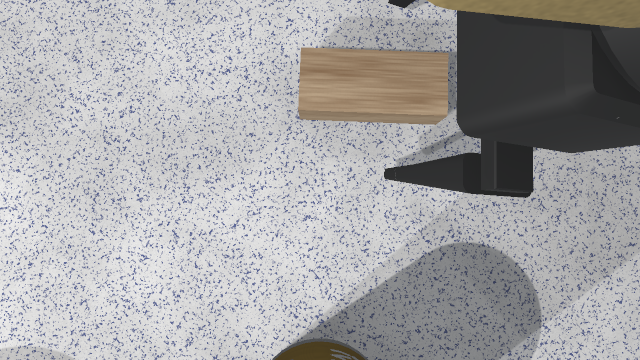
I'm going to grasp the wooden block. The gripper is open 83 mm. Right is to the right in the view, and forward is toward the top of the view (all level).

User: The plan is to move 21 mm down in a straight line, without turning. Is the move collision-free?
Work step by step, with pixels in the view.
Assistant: Path of the gripper's tip: (394, 86) to (387, 98)
Height above the table: 13 mm to -8 mm
After 12 mm, a finger hits the table at (399, 18).
Answer: No.
